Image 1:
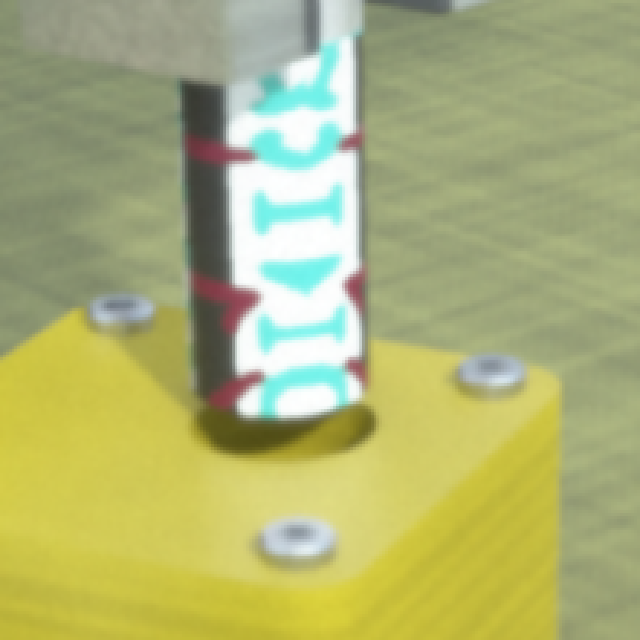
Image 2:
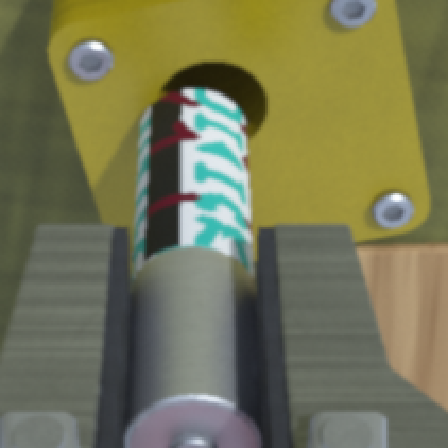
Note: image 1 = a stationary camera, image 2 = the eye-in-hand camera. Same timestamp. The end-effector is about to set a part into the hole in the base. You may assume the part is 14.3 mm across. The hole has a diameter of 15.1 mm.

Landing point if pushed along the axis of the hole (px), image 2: (192, 122)
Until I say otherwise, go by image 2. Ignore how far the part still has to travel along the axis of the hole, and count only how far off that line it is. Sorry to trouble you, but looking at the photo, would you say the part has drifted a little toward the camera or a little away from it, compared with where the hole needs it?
away
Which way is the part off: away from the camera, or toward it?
away
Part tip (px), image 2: (193, 129)
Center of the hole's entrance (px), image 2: (212, 107)
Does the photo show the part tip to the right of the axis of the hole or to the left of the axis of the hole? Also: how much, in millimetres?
Left, 3 mm
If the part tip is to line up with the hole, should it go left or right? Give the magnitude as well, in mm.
Right, 3 mm
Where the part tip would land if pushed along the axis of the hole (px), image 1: (281, 407)
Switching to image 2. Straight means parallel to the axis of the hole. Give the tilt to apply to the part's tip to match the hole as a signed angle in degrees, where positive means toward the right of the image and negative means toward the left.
-2°
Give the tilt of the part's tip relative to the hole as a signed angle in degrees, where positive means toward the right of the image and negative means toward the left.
+2°
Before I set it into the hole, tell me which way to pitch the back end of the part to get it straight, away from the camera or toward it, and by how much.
Toward the camera by 2°
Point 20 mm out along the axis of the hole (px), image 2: (219, 206)
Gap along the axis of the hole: 2 mm
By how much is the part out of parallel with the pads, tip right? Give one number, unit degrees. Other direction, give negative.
0
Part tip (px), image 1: (280, 388)
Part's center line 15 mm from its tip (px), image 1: (274, 206)
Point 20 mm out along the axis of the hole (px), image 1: (276, 182)
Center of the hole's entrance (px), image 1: (283, 424)
